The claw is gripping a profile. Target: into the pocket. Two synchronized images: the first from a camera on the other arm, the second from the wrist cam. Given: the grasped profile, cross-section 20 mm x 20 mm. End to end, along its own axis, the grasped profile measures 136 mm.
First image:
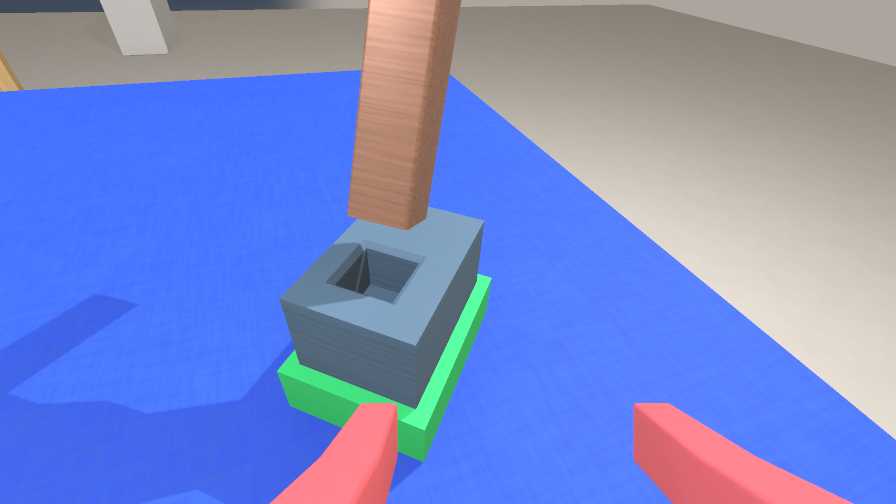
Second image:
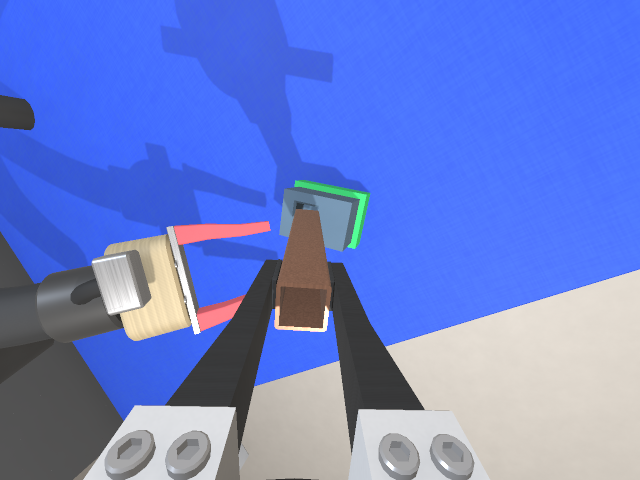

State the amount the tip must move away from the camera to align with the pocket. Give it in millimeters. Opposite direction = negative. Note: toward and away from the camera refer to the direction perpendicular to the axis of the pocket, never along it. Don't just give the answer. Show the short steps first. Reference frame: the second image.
The second image: tip at [306, 221], pocket at [304, 216]
The first image: tip at [388, 216], pocket at [378, 269]
Let g be the gap along the axis, d the offset away from the second image's camera, and s the offset downward in the second image
s ≈ 4.9 mm
In the second image it looks -0.1 mm out along the axis: 0.42 g + 0.91 d - 0.02 s = -0.1
In the first image it looks 16.5 mm out along the axis: 0.74 g - 0.67 d + 0.02 s = 16.5
Solving: g = 15.6 mm, d = -7.2 mm
Final answer: 7.2
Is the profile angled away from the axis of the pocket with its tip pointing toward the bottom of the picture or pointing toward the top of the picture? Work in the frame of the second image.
Up
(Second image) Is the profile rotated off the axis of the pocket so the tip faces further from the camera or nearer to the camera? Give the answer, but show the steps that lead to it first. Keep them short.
Tip at [306, 221]
50 mm back along its center line: [305, 238]
If it were straight, that would be at [278, 233]
The difference has a component of 20.4 px nearer to the camera
At about 1.28 px/mm, that's 20.4 / 1.28 = 15.9 mm
Its rear end leans asin(15.9 / 50) = 19° that way, so its tip points further from the camera
Final answer: Further
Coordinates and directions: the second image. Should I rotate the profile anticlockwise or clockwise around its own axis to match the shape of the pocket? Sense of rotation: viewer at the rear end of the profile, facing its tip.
Clockwise
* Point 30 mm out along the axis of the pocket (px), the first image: [371, 190]
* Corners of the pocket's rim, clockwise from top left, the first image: [366, 243], [419, 259], [391, 298], [333, 280]
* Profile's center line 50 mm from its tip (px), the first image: [411, 46]
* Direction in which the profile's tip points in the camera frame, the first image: [-0.17, 0.93, 0.31]
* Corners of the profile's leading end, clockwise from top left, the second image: [295, 208], [319, 210], [317, 233], [294, 231]
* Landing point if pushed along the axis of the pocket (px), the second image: [313, 218]
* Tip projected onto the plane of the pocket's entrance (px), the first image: [390, 253]
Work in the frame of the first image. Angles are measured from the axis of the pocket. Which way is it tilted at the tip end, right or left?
left
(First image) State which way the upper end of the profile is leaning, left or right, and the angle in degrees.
Right, 11 degrees
